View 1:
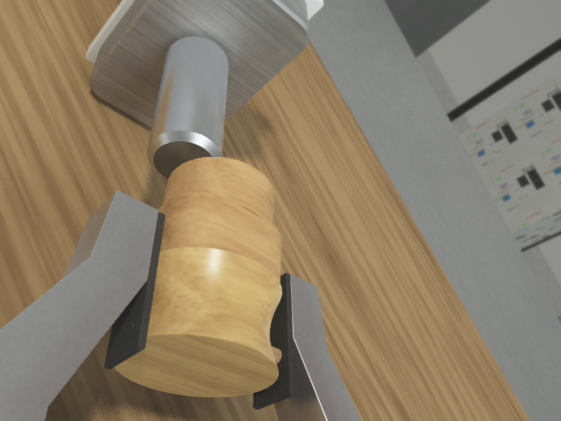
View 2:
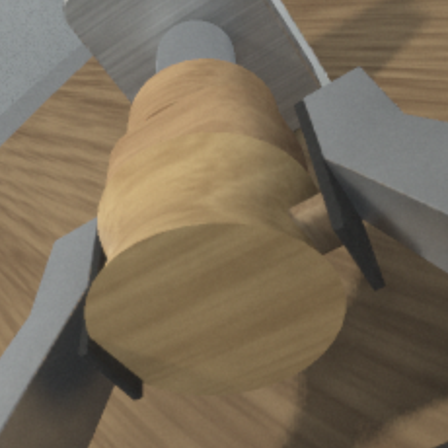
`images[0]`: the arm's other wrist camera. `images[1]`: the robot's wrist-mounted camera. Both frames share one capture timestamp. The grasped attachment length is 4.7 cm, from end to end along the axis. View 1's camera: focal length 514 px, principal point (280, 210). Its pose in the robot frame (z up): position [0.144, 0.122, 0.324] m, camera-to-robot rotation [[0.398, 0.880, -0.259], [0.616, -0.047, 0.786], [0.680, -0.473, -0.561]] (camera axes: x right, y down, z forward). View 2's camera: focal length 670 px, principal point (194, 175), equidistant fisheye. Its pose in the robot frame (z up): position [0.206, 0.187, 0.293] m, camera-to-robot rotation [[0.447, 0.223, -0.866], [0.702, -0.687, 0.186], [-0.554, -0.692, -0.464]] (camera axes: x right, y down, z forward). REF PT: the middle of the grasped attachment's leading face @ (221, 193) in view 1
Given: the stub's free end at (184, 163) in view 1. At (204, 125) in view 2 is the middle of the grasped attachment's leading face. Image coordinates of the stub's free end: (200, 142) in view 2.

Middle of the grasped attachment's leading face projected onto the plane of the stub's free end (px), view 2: (202, 93)

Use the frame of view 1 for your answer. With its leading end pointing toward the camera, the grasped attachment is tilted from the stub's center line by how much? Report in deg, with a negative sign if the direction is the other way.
+2

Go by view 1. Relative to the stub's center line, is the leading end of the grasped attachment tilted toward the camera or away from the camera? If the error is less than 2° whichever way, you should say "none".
none

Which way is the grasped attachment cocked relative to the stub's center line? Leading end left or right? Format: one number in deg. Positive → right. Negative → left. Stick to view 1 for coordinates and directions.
+3

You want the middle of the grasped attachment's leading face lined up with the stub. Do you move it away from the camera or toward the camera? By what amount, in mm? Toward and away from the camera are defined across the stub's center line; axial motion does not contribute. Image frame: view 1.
Away, 4.4 mm
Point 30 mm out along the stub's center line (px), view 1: (172, 252)
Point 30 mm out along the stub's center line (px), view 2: (204, 231)
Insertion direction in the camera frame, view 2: [-0.02, -0.55, 0.84]
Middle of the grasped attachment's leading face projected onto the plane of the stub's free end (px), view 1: (223, 156)
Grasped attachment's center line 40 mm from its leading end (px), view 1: (200, 338)
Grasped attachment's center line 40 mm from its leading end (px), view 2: (213, 284)

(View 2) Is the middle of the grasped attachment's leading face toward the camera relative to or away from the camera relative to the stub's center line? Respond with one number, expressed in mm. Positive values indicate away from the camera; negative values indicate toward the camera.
-11.4

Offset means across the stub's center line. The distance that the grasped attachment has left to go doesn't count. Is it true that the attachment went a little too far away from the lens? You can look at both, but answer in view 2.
No
